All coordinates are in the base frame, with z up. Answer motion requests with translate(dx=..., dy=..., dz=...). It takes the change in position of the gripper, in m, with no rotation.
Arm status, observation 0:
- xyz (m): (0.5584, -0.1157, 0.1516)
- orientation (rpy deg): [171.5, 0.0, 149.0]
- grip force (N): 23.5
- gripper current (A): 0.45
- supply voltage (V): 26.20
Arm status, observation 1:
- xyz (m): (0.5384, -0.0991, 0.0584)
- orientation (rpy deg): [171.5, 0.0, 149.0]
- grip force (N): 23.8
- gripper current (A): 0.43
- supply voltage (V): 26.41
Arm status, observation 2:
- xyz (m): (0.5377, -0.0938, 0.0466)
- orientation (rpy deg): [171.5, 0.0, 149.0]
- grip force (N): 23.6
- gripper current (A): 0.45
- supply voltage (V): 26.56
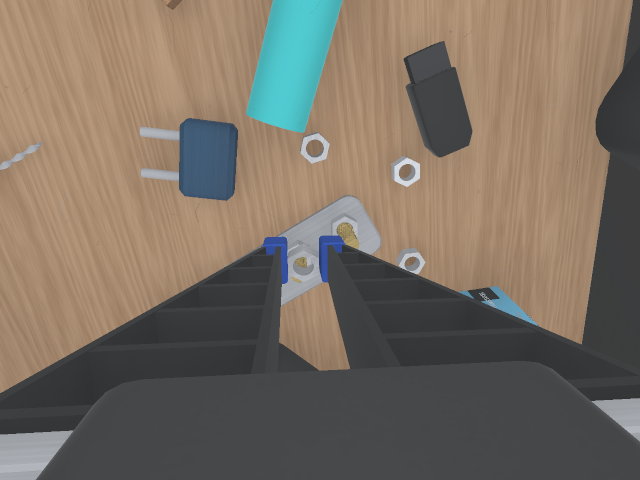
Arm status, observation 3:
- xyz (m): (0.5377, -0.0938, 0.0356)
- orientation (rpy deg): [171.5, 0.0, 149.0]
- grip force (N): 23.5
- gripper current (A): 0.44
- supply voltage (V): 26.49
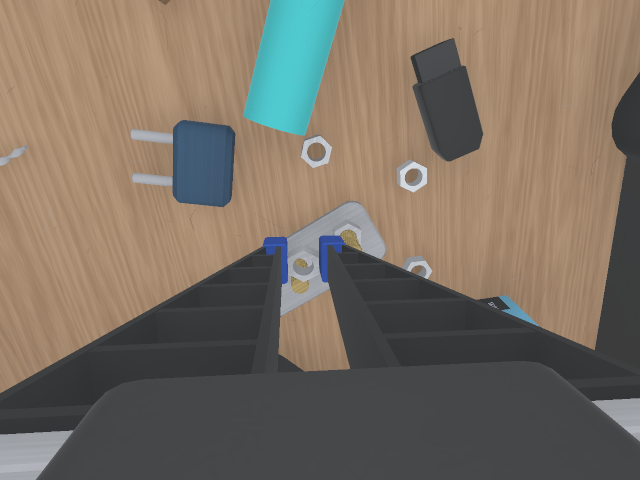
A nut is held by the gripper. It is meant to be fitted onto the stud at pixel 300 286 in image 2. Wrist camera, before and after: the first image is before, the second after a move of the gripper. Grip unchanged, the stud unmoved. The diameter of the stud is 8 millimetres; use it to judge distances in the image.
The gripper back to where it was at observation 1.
translate(dx=0.0007, dy=-0.0053, dz=0.0228)

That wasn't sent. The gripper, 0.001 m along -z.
translate(dx=0.0000, dy=0.0000, dz=-0.0010)

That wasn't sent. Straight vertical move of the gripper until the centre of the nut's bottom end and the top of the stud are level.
translate(dx=0.0000, dy=0.0000, dz=-0.0020)
